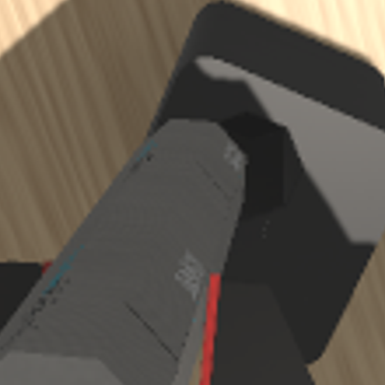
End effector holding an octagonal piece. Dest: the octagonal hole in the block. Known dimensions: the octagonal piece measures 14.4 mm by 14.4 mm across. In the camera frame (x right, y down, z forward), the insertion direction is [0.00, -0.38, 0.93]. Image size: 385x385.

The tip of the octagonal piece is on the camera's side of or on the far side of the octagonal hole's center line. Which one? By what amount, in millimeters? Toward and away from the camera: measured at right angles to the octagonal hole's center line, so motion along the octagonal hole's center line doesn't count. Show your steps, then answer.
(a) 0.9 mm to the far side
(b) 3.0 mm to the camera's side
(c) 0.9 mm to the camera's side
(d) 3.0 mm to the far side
Leading end at (190, 174), octagonal hole at (246, 167)
Gap along the axis ≈ 18.4 mm
Pushed straight in, it lands at (198, 139)
Its miss has a component of 20.3 px towards the camera
Scale that way ≈ 6.7 px/mm
Offset = 20.3 / 6.7 = 3.0 mm
Final answer: b

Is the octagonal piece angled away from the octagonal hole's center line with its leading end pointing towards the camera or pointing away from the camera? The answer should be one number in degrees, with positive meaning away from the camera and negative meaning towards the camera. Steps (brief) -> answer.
If it were straight, the octagonal piece would be seen about 16° from end-on
It's seen about 13° from end-on
Its back end leans 16 - 13 = 3° towards the camera, so its leading end points away from the camera
Final answer: 3

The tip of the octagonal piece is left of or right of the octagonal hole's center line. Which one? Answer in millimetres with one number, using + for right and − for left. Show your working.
Leading end at (190, 174), octagonal hole at (246, 167)
Gap along the axis ≈ 18.4 mm
Pushed straight in, it lands at (198, 139)
Its miss has a component of 51.4 px left
Scale that way ≈ 6.89 px/mm
Offset = 51.4 / 6.89 = 7.5 mm
Final answer: -7.5

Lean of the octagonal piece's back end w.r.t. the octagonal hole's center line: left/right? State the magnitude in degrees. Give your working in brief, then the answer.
Leading end at (190, 174)
50 mm back along its center line: (140, 274)
If it were straight, that would be at (162, 310)
The difference has a component of 25.6 px left
At about 10.08 px/mm, that's 25.6 / 10.08 = 2.5 mm
Its back end leans asin(2.5 / 50) = 3° that way, so its leading end points right
Final answer: left, 3°
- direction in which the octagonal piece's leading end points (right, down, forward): [0.04, -0.31, 0.95]
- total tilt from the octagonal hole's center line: 5°
